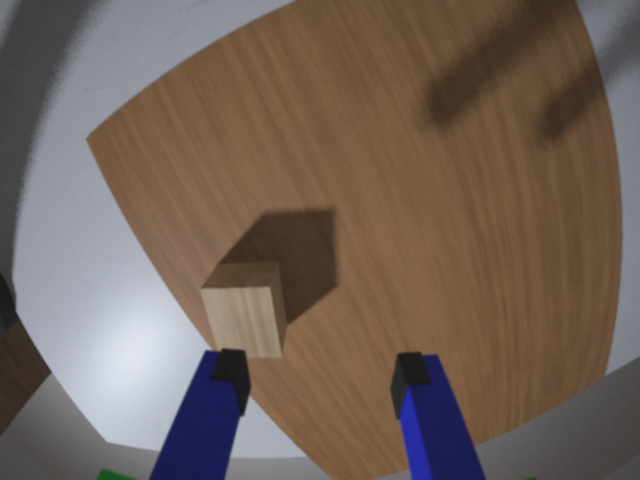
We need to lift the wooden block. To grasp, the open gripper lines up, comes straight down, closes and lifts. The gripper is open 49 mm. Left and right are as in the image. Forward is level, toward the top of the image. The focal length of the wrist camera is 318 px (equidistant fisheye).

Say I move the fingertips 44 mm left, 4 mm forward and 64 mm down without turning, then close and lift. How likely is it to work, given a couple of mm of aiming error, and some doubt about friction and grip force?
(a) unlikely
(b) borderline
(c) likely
c
